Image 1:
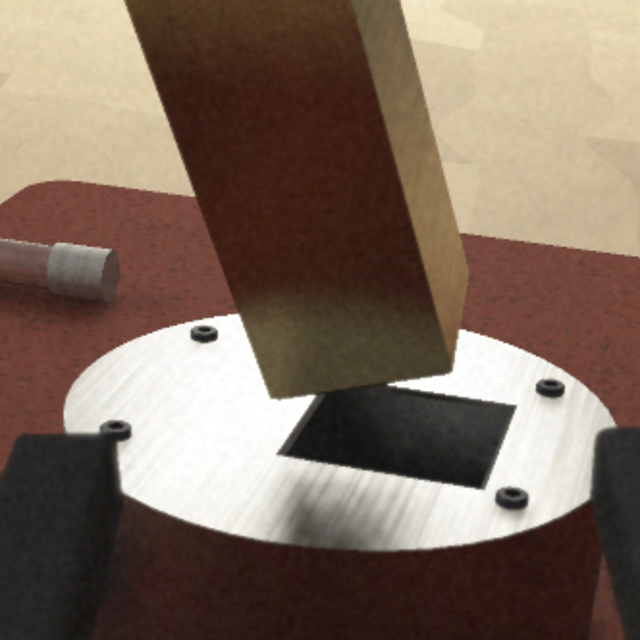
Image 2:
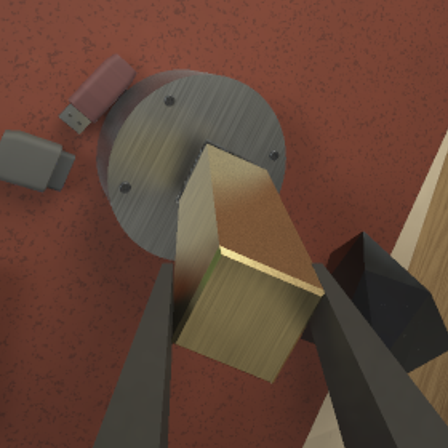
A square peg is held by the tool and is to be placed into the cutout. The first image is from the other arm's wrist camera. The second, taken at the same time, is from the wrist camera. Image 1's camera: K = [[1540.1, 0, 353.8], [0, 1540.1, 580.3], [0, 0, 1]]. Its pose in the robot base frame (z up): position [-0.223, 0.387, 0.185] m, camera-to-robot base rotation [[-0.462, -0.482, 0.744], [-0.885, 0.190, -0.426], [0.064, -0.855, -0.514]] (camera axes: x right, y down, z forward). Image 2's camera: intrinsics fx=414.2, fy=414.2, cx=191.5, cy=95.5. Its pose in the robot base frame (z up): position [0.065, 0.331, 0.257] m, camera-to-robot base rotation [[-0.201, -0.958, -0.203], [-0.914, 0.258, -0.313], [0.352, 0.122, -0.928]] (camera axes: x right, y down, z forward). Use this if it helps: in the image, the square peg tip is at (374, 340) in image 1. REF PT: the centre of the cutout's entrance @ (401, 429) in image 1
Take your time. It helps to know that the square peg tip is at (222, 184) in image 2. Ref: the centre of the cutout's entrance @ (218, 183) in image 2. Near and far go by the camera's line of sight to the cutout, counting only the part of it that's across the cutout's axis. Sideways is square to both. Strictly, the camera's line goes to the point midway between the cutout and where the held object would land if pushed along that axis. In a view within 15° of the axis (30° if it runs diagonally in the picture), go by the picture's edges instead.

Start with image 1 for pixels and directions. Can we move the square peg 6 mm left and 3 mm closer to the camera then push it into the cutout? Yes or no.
No. That move goes the wrong way. Swing the square peg's rear end 18.5° right and 9.6° farther from the camera, pivoting on its tip. Twist it 4.8° clockwise, as seen from its rear end. Move the square peg 6 mm right and 3 mm closer to the camera. Then slide it straight in.
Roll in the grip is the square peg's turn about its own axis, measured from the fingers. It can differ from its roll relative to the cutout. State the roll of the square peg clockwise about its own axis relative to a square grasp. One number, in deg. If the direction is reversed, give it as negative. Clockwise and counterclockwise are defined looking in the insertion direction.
+24.8
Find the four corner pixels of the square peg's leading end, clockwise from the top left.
(308, 309), (463, 283), (447, 375), (280, 400)
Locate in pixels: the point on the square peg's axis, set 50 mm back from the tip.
(285, 51)
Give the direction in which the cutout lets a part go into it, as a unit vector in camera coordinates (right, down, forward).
[-0.06, 0.86, 0.51]
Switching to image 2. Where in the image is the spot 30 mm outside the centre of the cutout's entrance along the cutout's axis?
(247, 205)
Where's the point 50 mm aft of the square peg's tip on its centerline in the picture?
(233, 240)
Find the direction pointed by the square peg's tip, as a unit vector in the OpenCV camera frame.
[0.00, -0.18, 0.98]
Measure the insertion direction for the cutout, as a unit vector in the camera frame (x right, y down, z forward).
[-0.35, -0.12, 0.93]
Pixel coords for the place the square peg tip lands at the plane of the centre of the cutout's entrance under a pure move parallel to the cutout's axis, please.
(210, 175)
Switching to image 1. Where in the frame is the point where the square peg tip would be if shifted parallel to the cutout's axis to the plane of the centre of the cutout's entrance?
(368, 418)
